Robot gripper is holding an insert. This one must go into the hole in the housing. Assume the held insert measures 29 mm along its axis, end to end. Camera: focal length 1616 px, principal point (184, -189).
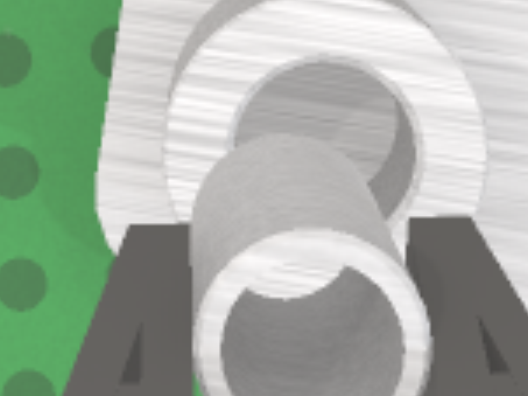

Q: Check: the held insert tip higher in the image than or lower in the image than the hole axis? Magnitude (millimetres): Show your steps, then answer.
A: Tip at (284, 227), hole at (325, 154)
Gap along the axis ≈ 25.0 mm
Pushed straight in, it lands at (273, 156)
Its miss has a component of 1.5 px toward the bottom of the picture
Scale that way ≈ 10.48 px/mm
Offset = 1.5 / 10.48 = 0.1 mm
Final answer: Lower, 0.1 mm

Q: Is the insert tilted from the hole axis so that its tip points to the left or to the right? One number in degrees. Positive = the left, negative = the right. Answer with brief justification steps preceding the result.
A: Tip at (284, 227)
20 mm back along its center line: (302, 306)
If it were straight, that would be at (296, 307)
The difference has a component of 5.8 px to the right
At about 14.82 px/mm, that's 5.8 / 14.82 = 0.4 mm
Its tail end leans asin(0.4 / 20) = 1° that way, so its tip points to the left
Final answer: 1

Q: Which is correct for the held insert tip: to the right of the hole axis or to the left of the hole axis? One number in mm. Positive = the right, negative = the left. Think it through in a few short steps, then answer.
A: Tip at (284, 227), hole at (325, 154)
Gap along the axis ≈ 25.0 mm
Pushed straight in, it lands at (273, 156)
Its miss has a component of 51.8 px to the left
Scale that way ≈ 10.5 px/mm
Offset = 51.8 / 10.5 = 4.9 mm
Final answer: -4.9

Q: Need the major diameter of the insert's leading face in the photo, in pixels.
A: 187 px

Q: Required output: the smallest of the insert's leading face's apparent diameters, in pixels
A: 185 px

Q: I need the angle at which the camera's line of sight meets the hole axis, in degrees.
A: 13°

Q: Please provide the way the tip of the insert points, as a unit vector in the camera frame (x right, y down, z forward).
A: [0.00, -0.01, 1.00]

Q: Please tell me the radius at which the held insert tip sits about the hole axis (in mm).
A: 4.9 mm
